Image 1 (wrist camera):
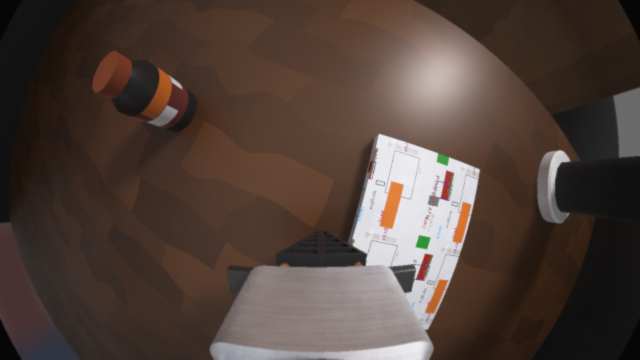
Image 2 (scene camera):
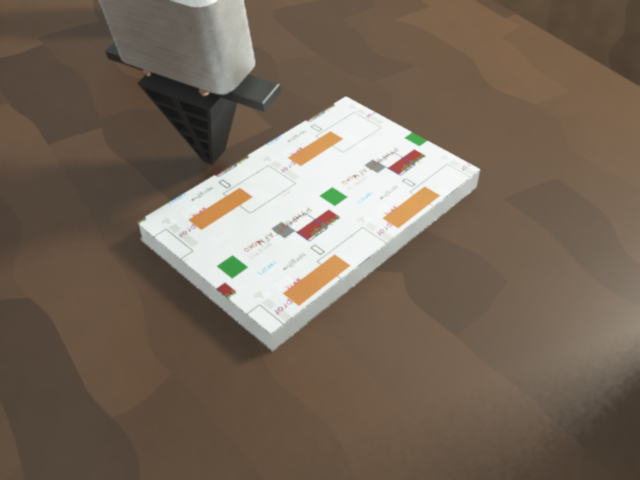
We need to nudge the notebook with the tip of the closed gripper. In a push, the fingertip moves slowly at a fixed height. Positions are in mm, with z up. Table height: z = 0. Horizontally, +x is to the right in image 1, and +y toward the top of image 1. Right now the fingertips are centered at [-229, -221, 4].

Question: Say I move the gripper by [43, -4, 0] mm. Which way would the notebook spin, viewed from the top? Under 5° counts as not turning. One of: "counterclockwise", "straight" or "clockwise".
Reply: straight
